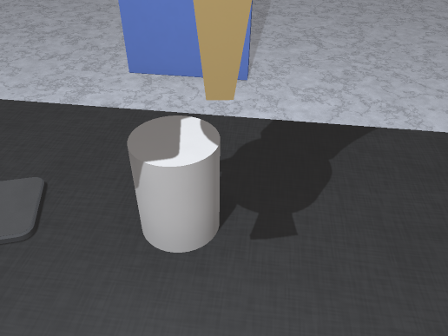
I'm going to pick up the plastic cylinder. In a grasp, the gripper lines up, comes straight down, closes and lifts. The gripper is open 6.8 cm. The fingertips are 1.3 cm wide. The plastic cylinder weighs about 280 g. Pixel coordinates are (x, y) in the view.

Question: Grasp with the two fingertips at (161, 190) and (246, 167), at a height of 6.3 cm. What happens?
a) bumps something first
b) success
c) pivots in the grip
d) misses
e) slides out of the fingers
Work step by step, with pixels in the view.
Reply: Way in: a finger hits the plastic cylinder at (159, 166).
Answer: a
